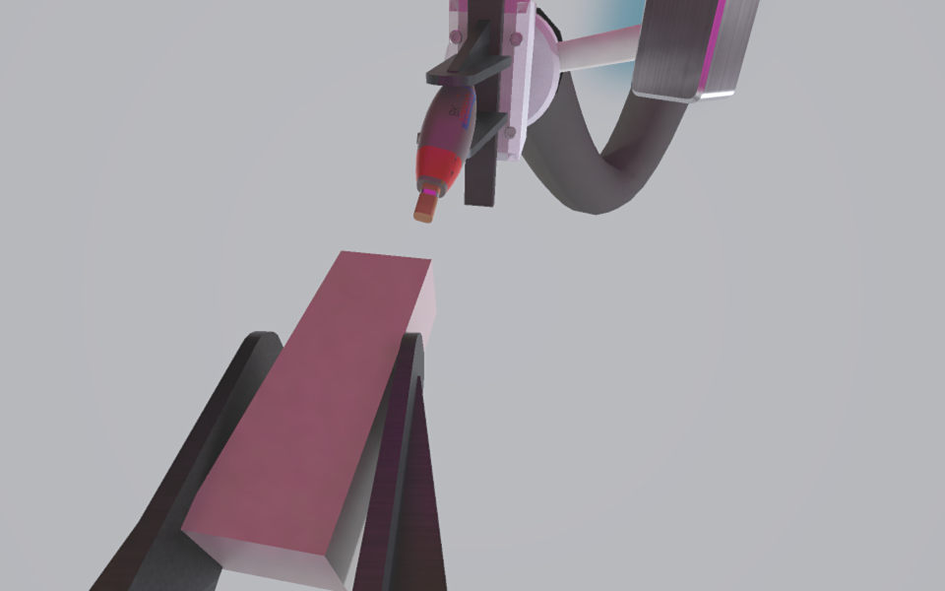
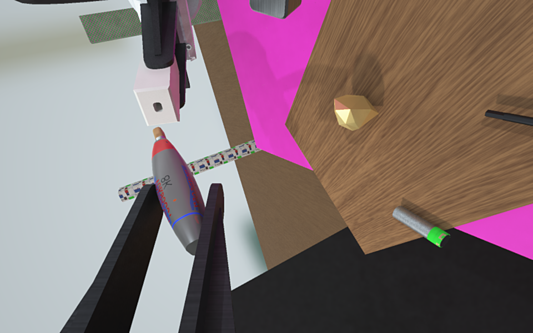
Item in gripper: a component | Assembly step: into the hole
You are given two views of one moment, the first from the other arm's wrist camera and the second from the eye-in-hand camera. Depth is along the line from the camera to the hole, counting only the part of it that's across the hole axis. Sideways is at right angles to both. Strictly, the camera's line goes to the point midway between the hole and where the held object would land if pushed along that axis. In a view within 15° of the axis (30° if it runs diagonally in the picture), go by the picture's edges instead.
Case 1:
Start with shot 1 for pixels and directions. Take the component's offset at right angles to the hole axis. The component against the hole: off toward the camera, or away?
toward the camera
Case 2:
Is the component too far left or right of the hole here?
right
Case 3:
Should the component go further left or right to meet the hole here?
left
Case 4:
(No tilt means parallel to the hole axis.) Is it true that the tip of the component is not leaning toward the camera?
Yes
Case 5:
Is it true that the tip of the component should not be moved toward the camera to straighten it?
No
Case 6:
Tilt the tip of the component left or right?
Left
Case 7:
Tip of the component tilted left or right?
Right
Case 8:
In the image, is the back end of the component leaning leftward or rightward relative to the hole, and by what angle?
Leftward, 5.4°
